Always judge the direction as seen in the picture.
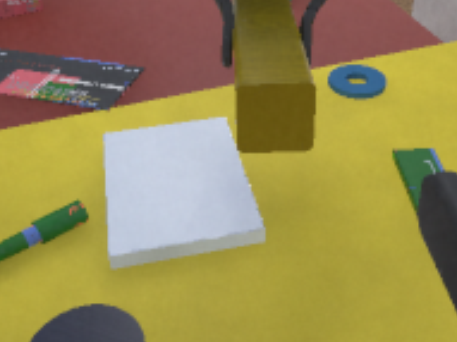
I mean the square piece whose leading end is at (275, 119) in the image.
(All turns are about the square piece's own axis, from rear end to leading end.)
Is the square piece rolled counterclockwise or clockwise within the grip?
Counterclockwise
